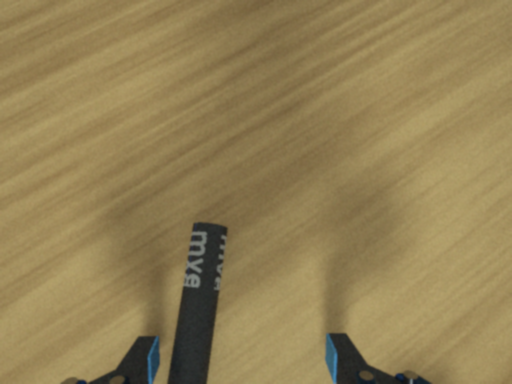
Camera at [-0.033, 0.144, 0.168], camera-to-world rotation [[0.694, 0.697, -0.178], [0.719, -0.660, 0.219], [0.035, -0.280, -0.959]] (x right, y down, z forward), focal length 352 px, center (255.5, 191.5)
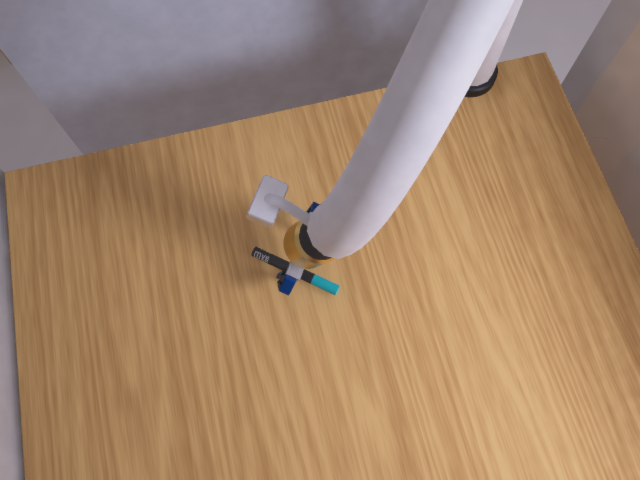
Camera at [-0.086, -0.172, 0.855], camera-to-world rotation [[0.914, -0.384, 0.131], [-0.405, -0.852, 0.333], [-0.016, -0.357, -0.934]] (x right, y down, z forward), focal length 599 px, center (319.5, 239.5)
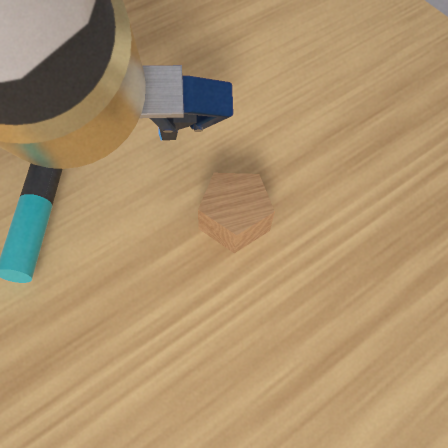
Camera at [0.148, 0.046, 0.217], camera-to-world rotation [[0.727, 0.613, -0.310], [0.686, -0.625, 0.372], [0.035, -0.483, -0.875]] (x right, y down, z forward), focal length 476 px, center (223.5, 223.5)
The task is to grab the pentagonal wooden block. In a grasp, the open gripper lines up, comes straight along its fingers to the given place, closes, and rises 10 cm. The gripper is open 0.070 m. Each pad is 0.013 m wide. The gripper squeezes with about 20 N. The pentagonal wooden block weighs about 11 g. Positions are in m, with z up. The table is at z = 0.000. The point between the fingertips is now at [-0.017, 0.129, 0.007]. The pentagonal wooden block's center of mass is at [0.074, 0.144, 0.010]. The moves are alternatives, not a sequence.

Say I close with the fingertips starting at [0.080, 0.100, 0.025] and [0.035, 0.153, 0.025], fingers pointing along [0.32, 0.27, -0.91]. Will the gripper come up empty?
Yes.

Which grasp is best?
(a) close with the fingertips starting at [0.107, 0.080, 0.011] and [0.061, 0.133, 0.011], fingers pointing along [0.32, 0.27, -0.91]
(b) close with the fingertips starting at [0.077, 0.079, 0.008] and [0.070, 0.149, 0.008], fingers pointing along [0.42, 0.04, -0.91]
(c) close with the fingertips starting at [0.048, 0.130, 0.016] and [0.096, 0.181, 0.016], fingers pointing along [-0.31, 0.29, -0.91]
(c)

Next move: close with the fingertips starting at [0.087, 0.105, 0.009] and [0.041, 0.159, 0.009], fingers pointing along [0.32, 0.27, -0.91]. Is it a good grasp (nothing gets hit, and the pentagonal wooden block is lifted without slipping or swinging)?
Yes.

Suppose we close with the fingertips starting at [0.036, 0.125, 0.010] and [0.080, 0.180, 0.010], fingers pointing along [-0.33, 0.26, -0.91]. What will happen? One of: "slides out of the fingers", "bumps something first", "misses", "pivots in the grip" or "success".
success

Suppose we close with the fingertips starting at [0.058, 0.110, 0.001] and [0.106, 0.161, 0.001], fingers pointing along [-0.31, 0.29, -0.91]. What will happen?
A finger hits the table on the way in.

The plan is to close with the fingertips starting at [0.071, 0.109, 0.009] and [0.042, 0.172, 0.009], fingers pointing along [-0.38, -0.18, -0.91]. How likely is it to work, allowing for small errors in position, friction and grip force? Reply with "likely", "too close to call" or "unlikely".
likely
